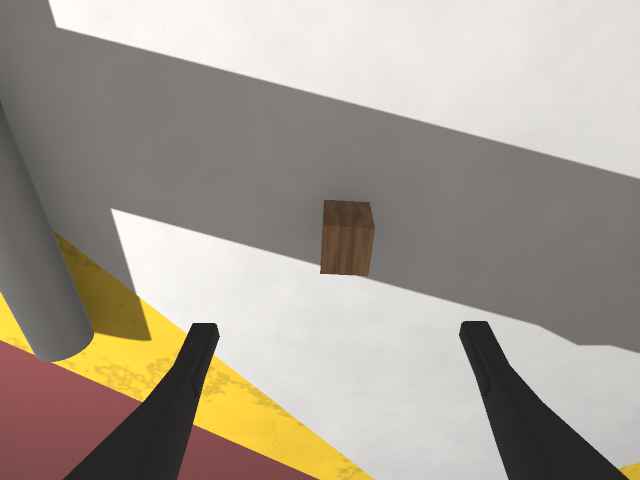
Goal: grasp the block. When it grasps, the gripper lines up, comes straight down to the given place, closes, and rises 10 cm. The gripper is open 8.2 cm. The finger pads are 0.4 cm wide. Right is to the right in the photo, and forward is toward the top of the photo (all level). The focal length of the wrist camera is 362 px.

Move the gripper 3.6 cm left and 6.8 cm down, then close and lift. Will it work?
No.

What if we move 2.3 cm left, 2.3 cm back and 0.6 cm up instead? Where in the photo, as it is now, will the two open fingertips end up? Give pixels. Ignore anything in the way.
(161, 385) and (386, 385)

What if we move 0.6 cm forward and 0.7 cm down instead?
(221, 303) and (457, 301)

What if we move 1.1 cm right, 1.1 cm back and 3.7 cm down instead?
(268, 287) and (454, 285)

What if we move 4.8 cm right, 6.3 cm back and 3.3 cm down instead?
(347, 374) and (512, 374)

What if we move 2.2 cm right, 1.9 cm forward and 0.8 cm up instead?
(275, 304) and (558, 301)

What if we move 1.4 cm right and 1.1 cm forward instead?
(256, 307) and (510, 305)

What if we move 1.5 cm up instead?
(206, 363) and (474, 363)

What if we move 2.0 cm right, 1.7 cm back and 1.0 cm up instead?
(276, 387) and (519, 388)
